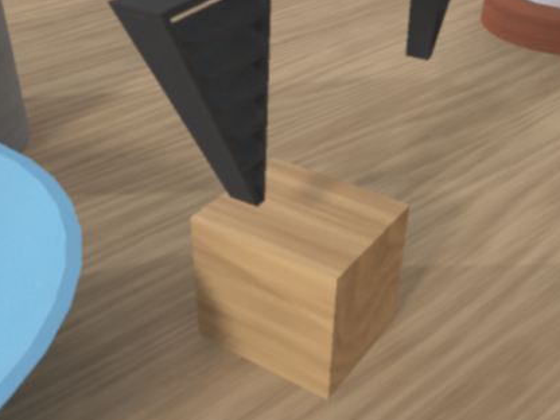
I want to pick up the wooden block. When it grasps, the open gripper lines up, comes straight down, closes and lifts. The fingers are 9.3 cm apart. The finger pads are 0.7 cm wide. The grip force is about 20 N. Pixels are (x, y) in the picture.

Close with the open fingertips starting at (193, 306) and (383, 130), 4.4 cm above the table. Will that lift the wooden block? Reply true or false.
false
